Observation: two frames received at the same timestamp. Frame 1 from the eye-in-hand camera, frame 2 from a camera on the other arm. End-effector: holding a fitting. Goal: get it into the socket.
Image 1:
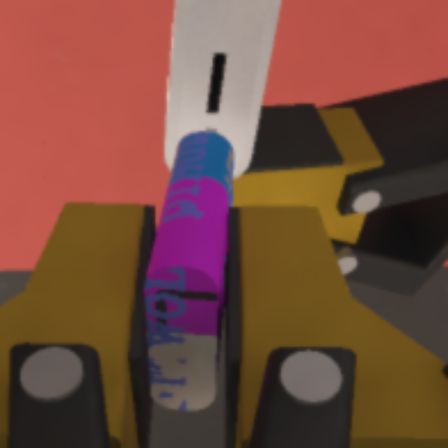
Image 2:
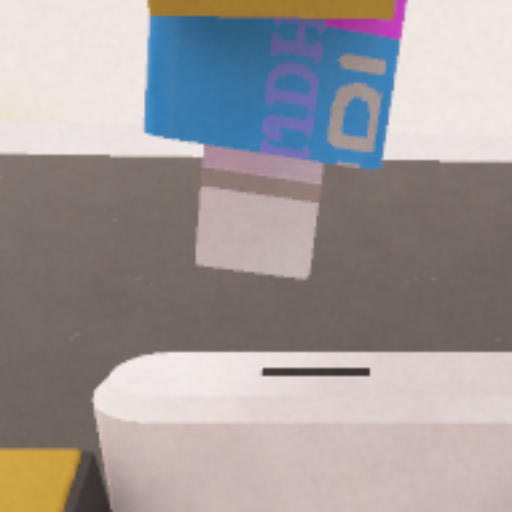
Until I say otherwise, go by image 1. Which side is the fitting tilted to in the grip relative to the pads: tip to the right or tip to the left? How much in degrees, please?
4 degrees right

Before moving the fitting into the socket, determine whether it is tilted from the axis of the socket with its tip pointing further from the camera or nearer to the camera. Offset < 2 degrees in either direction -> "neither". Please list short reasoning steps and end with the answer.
If it were straight, the fitting would be seen about 41° from end-on
It's seen about 31° from end-on
Its rear end leans 41 - 31 = 10° nearer to the camera, so its tip points further from the camera
So: Further

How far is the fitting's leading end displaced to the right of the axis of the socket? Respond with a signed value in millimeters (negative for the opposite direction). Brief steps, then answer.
Tip at (211, 158), socket at (216, 84)
Gap along the axis ≈ 8.7 mm
Pushed straight in, it lands at (211, 115)
Its miss has a component of 5.5 px to the left
Scale that way ≈ 7.84 px/mm
Offset = 5.5 / 7.84 = 0.7 mm
So: -0.7

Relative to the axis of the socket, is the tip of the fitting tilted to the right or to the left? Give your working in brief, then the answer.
Tip at (211, 158)
30 mm back along its center line: (184, 328)
If it were straight, that would be at (213, 365)
The difference has a component of 28.0 px to the left
At about 10.7 px/mm, that's 28.0 / 10.7 = 2.6 mm
Its rear end leans asin(2.6 / 30) = 5° that way, so its tip points to the right
So: Right

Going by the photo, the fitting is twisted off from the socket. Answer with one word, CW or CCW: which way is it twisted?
CCW

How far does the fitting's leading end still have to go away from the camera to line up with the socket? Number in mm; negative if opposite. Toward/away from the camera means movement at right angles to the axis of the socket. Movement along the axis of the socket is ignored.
-4.7

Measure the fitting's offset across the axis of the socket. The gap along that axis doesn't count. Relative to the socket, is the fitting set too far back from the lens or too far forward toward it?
Too far back from the lens, 4.7 mm.
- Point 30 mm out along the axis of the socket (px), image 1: (219, 263)
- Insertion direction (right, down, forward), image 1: [-0.02, -0.73, 0.69]
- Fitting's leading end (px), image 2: (252, 270)
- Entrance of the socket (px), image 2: (316, 371)
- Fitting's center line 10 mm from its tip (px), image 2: (266, 137)
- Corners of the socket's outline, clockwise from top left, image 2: (262, 367), (370, 367), (370, 375), (260, 375)
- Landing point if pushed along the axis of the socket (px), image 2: (259, 371)
